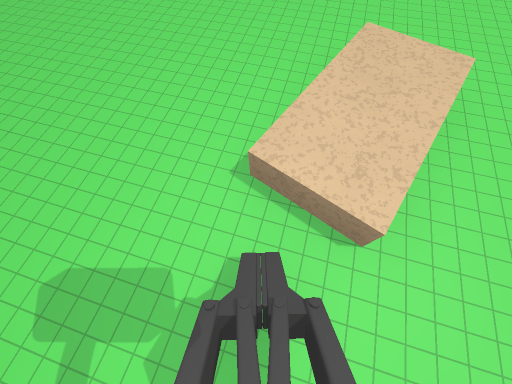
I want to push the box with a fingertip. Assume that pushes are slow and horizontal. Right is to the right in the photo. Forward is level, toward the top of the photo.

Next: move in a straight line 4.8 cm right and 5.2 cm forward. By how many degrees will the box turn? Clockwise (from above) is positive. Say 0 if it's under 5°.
0

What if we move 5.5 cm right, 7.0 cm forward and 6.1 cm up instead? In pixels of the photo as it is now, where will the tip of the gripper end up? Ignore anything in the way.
(375, 92)

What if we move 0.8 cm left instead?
(247, 263)
